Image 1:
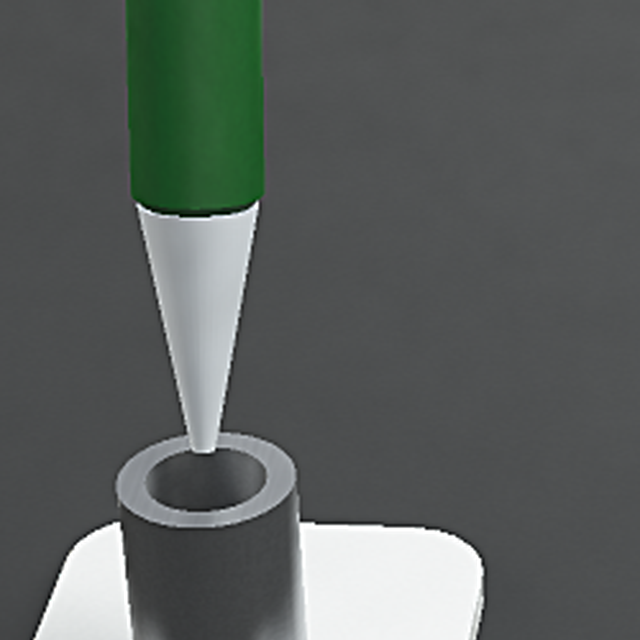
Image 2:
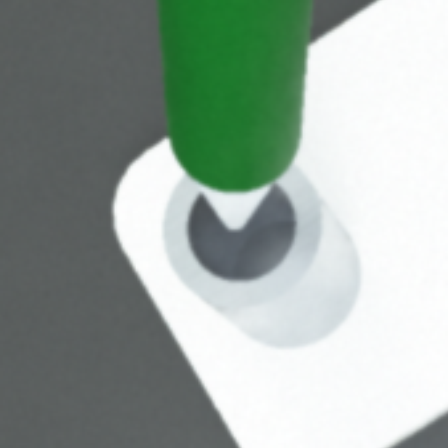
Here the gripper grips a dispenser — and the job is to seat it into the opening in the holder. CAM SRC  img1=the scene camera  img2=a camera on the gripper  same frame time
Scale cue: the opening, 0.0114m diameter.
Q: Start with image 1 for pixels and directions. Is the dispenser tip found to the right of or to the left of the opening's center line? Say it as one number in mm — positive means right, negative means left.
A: 0.0

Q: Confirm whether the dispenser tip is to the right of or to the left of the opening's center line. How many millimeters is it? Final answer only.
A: 0.0 mm

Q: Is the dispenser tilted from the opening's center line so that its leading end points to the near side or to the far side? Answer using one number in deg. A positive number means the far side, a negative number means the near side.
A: -13

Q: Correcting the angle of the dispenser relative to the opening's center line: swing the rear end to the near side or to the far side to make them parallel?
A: Near side

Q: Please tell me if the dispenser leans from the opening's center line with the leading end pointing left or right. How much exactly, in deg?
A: Left, 4 deg

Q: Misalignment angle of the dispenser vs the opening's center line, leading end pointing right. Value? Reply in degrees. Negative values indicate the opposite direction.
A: -4
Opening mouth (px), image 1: [206, 479]
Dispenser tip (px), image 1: [203, 449]
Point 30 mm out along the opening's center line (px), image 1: [181, 192]
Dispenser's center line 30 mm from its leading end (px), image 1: [196, 132]
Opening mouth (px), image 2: [241, 226]
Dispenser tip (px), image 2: [234, 219]
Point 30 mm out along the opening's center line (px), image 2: [172, 154]
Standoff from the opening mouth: 3.2 mm
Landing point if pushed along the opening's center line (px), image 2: [241, 226]
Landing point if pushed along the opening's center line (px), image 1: [206, 479]
